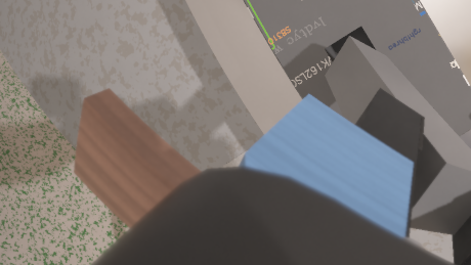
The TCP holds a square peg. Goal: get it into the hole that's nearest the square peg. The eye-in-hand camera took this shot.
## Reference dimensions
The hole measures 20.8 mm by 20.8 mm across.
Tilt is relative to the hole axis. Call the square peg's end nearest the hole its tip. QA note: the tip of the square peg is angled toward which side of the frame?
Left
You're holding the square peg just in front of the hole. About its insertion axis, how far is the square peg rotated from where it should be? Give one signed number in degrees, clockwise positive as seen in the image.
-27°
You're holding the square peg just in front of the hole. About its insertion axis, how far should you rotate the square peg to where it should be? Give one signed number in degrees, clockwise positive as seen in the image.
+27°
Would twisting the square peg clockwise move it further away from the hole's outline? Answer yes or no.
No
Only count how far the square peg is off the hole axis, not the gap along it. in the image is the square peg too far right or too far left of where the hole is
too far right
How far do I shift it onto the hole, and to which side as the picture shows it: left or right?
1.8 mm to the left
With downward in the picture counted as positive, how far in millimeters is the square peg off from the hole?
+2.7 mm
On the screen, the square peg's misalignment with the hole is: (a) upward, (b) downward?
(b) downward
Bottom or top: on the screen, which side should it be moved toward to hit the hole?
top
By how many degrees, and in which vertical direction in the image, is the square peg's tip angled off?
17° up
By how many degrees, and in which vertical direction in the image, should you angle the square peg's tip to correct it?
17° down
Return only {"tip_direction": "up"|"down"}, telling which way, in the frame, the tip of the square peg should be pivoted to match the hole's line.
{"tip_direction": "down"}
